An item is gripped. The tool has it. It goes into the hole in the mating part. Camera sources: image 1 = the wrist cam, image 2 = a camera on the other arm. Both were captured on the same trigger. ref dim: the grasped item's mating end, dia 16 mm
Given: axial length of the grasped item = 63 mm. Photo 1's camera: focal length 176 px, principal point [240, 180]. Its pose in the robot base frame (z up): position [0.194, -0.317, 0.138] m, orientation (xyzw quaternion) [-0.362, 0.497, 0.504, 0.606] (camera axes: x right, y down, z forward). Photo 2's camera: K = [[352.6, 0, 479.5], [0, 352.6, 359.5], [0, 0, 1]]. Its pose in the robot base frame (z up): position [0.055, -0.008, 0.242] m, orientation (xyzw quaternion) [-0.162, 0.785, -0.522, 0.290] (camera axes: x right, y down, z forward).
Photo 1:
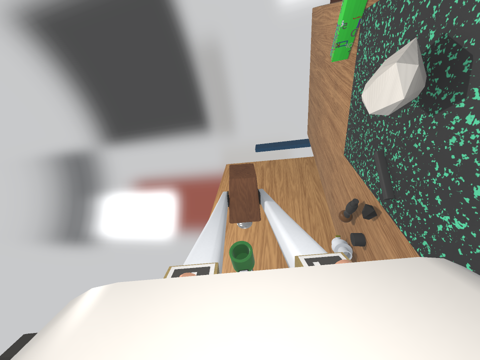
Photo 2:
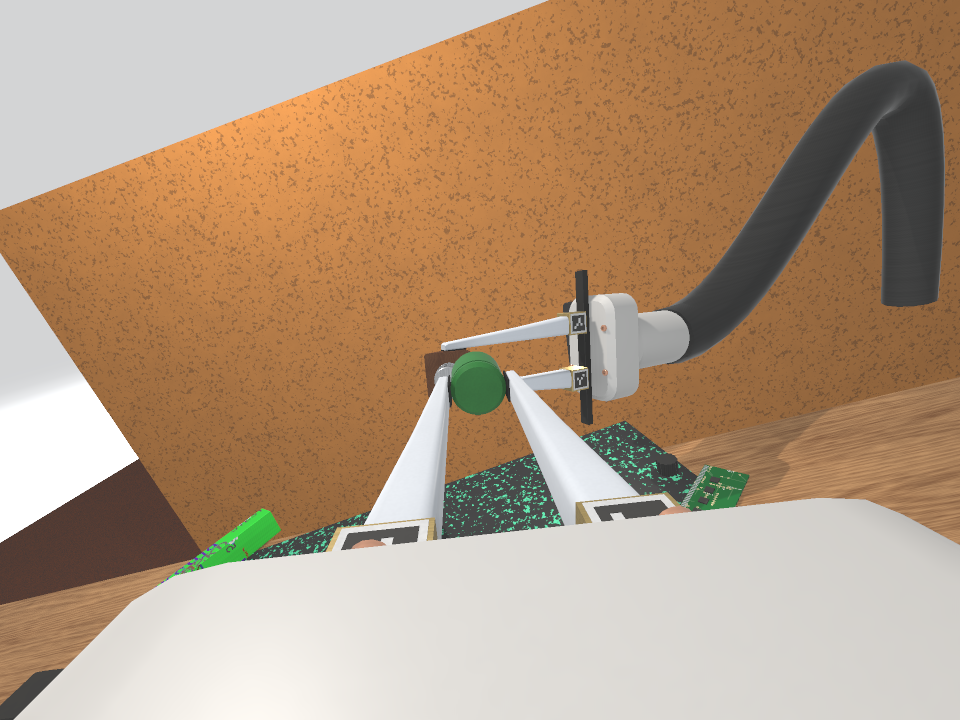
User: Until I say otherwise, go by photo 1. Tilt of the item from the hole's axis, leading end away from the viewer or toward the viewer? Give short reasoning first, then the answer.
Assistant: If it were straight, the item would be seen about 41° from end-on
It's seen about 40° from end-on
Its back end leans 41 - 40 = 1° toward the viewer, so its leading end points away from the viewer
=> away
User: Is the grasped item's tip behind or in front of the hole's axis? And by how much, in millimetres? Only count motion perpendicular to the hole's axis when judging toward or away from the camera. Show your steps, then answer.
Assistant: Photo 1: leading end at [244, 222], hole at [240, 250]
Photo 2: leading end at [447, 380], hole at [475, 374]
Let g be the gap along the axis, d the offset away from photo 1's camera, and s the offset to the right in photo 1
s ≈ 10.2 mm
In photo 1 it looks 24.4 mm out along the axis: 0.55 g + 0.83 d - 0.04 s = 24.4
In photo 2 it looks -16.2 mm across the axis (right is positive): -0.98 d - 0.22 s = -16.2
Solving: g = 23.6 mm, d = 14.2 mm
=> behind, 14.2 mm
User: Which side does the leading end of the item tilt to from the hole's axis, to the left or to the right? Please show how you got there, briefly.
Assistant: Leading end at [244, 222]
50 mm back along its center line: [242, 183]
If it were straight, that would be at [236, 183]
The difference has a component of 5.6 px to the right
At about 1.18 px/mm, that's 5.6 / 1.18 = 4.7 mm
Its back end leans asin(4.7 / 50) = 5° that way, so its leading end points to the left
=> left
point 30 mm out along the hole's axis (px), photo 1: [235, 232]
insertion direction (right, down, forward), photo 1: [0.15, 0.80, 0.58]
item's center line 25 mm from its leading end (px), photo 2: [449, 372]
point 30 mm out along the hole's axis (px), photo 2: [473, 360]
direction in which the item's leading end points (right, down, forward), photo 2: [0.04, 0.14, -0.99]
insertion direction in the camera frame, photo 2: [0.06, 0.23, -0.97]
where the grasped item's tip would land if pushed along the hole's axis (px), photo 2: [446, 393]
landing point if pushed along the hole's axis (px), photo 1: [247, 237]
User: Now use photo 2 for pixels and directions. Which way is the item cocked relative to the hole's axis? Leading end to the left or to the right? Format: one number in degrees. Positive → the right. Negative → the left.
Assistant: -1
